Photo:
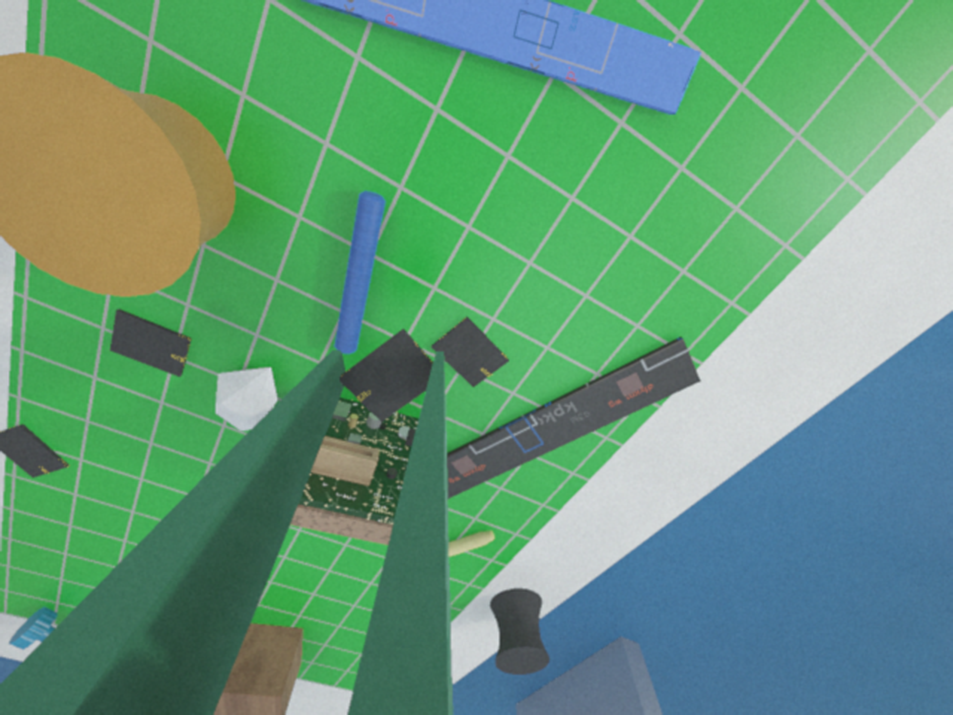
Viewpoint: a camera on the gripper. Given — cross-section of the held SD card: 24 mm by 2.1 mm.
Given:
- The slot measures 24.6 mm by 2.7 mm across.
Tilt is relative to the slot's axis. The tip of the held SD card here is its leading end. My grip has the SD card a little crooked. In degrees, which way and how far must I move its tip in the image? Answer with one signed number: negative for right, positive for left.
-33°

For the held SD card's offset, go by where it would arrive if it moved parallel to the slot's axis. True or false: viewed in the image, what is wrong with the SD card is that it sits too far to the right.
True

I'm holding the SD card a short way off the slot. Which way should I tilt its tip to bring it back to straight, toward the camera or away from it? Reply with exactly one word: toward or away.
away

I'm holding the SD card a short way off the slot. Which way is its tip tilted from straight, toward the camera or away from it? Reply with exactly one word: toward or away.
toward
